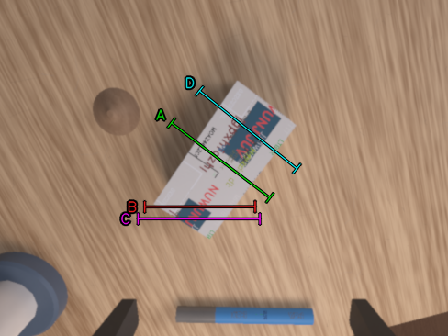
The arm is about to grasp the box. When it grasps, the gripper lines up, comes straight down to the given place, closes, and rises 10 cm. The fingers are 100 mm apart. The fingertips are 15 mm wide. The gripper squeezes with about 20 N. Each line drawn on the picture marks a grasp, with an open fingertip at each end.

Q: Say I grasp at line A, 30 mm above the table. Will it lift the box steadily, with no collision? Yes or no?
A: Yes
